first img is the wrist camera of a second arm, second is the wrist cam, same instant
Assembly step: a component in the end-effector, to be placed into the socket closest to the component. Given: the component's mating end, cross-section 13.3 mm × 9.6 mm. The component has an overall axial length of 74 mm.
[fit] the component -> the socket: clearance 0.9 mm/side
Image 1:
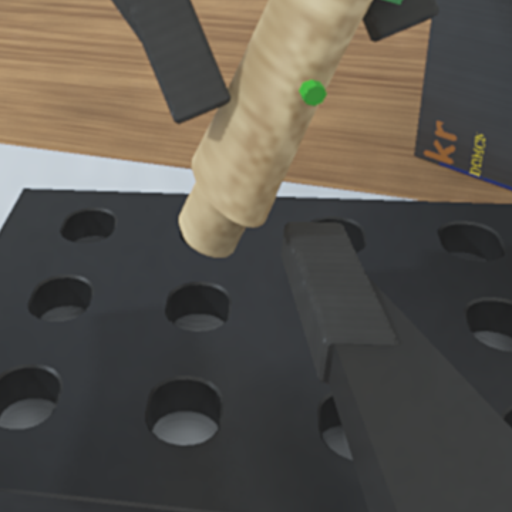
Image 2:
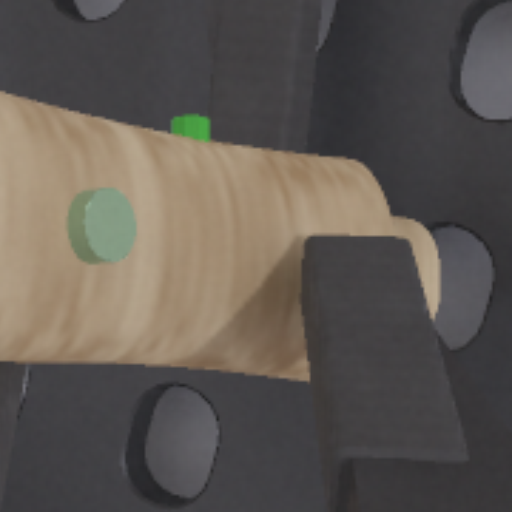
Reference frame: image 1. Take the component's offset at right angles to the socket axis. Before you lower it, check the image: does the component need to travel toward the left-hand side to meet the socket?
Yes

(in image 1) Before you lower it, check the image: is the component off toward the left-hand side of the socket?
No

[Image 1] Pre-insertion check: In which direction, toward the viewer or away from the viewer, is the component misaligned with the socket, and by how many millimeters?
Toward the viewer, 1.2 mm

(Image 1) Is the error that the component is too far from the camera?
No

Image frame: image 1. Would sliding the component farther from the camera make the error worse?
No

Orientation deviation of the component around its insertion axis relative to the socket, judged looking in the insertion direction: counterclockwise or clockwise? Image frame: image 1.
counterclockwise

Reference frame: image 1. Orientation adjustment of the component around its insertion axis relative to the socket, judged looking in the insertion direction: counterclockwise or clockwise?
clockwise

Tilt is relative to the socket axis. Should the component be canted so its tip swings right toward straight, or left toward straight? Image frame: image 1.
Right

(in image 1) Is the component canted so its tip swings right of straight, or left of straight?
Left

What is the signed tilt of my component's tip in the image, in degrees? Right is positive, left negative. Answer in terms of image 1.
-22°
